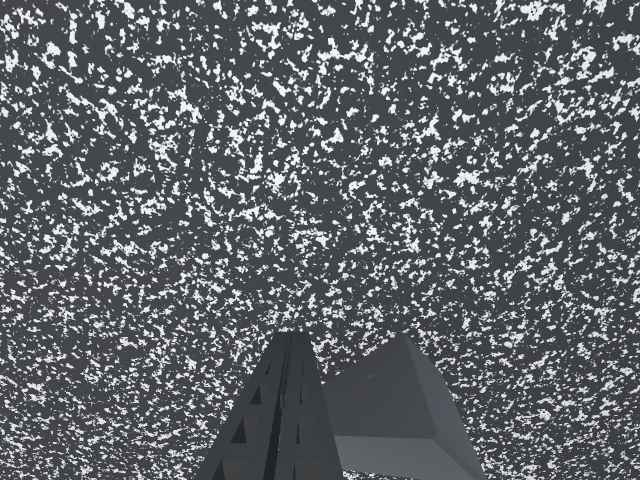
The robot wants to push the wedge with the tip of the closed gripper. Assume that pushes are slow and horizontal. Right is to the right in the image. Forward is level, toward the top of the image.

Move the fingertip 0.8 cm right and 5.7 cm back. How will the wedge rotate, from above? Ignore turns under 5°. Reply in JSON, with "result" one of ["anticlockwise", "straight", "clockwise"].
{"result": "anticlockwise"}

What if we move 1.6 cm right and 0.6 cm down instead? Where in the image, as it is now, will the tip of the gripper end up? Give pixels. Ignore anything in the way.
(340, 327)

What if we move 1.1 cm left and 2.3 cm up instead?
(245, 393)

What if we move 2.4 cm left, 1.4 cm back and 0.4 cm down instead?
(227, 362)
